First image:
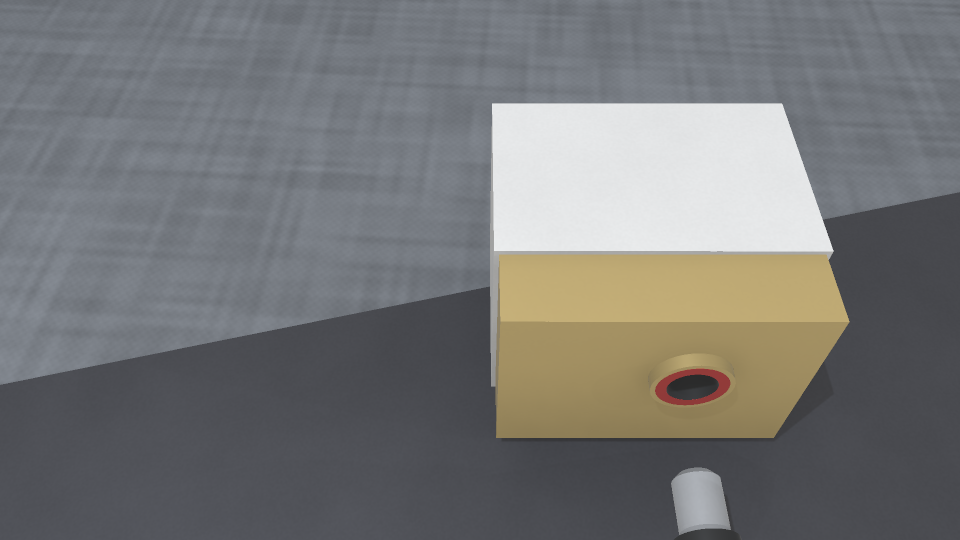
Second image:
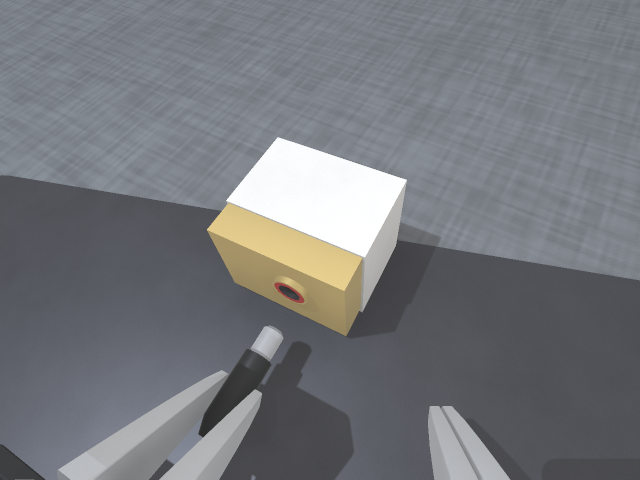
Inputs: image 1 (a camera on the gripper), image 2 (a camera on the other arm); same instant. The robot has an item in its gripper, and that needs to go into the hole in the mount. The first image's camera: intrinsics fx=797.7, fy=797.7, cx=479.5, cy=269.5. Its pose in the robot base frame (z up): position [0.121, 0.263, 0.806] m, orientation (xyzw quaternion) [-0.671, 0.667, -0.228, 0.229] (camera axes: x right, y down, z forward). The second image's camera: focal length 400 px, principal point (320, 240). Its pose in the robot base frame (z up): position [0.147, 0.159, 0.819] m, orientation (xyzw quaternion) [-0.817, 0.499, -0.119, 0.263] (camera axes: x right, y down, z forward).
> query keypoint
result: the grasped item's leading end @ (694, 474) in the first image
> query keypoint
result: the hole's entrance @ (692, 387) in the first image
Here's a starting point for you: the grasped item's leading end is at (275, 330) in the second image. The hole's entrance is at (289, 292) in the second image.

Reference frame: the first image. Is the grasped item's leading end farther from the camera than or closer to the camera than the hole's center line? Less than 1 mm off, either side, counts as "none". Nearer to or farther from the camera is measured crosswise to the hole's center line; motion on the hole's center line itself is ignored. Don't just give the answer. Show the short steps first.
The first image: tip at (694, 474), hole at (692, 387)
The second image: tip at (275, 330), hole at (289, 292)
Let g be the gap along the axis, d the offset away from the first image's camera, and s the offset to the right in the first image
s ≈ -2.7 mm
In the first image it looks 17.9 mm out along the axis: 0.88 g + 0.47 d = 17.9
In the second image it looks 3.6 mm across the axis (right is positive): 0.59 d + 0.8 s = 3.6
Solving: g = 15.1 mm, d = 9.8 mm
So: Farther
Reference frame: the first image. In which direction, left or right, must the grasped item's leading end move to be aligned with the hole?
Right
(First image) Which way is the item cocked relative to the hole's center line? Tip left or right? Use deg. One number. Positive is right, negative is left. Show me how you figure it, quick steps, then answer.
Tip at (694, 474)
10 mm back along its center line: (702, 521)
If it were straight, that would be at (702, 521)
The difference has a component of 0.3 px right
At about 5.09 px/mm, that's 0.3 / 5.09 = 0.1 mm
Its back end leans asin(0.1 / 10) = 1° that way, so its tip points left
So: -1
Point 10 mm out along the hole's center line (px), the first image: (700, 430)
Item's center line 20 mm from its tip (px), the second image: (250, 369)
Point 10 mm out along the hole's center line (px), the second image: (277, 311)
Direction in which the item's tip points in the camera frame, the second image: [0.47, -0.74, 0.48]
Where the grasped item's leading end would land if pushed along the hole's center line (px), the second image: (292, 302)
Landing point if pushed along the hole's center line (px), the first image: (683, 410)
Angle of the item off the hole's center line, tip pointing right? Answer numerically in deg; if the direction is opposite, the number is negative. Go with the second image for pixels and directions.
+1
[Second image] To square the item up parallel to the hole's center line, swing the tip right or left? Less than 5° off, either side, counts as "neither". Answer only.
neither
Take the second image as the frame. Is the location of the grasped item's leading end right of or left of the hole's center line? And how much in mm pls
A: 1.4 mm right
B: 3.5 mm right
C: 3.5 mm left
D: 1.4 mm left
B
